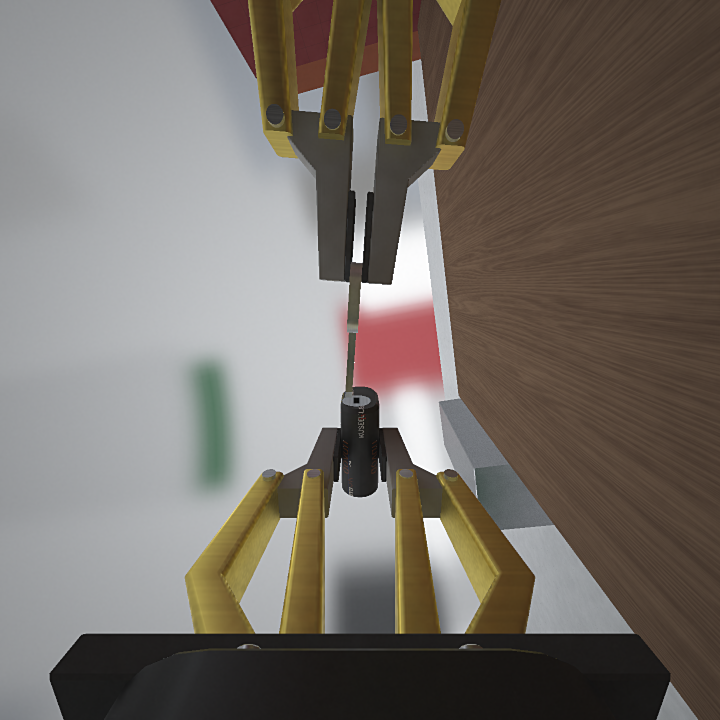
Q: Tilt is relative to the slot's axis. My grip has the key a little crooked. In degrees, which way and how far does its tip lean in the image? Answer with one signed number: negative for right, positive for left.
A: 4°

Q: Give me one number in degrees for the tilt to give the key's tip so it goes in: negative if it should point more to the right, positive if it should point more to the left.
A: -4°

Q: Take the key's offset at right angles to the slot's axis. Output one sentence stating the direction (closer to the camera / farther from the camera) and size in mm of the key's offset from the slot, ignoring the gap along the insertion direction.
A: The key is 20.5 mm closer to the camera.

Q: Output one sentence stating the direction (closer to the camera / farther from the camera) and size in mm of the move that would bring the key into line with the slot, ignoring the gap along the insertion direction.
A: Move it 20.5 mm farther from the camera.

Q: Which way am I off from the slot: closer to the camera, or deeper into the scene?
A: Closer to the camera.

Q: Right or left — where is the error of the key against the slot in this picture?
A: Left
